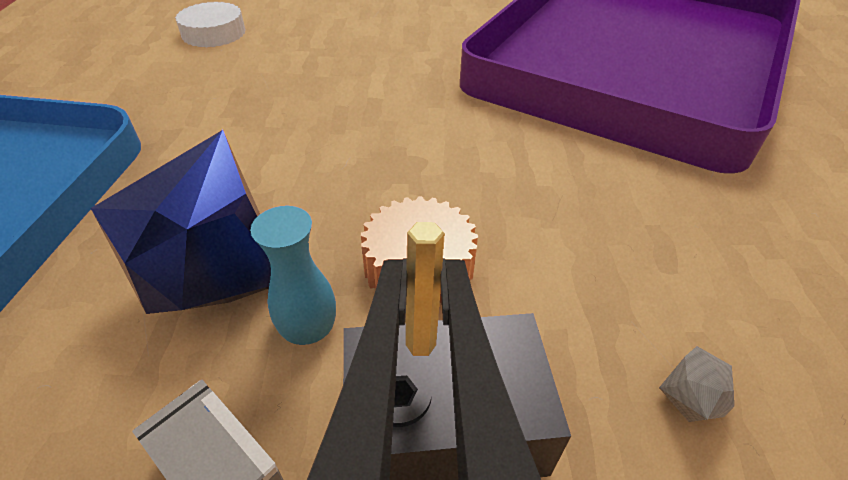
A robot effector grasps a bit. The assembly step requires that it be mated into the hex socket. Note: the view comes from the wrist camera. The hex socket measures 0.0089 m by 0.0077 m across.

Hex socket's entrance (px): x=398, y=391
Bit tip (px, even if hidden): x=420, y=346
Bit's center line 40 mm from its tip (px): x=425, y=234
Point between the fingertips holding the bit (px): x=423, y=265
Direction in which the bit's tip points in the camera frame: [-0.03, 0.76, 0.65]
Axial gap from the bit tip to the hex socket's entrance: 15.6 mm
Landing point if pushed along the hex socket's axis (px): x=420, y=375

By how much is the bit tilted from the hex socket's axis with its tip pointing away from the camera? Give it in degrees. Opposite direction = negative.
-5

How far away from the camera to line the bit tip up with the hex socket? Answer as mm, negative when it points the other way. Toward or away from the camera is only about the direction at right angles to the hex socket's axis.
-5.0

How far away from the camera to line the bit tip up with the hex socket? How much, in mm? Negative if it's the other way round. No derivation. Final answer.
-5.0

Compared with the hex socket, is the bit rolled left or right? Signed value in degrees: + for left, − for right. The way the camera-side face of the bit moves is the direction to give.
+6

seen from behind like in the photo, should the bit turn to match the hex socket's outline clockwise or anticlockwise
anticlockwise

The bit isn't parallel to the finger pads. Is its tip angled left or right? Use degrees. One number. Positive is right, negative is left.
-2

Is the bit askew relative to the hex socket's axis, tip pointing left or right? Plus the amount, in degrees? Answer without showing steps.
Left, 1°
